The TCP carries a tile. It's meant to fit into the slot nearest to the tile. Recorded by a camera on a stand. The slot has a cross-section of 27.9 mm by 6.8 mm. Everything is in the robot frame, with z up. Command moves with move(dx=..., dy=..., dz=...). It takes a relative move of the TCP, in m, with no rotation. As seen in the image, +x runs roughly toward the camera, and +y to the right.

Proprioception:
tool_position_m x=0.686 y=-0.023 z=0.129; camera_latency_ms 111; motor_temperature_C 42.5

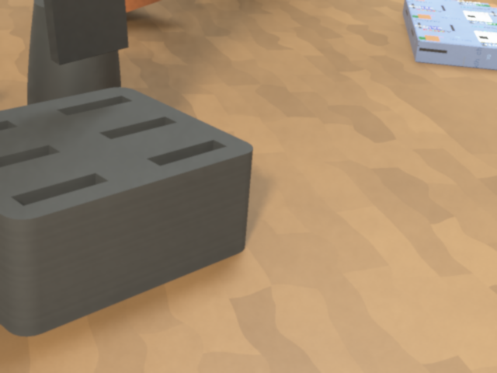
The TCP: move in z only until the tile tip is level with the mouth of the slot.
move(dx=0.000, dy=0.000, dz=-0.018)
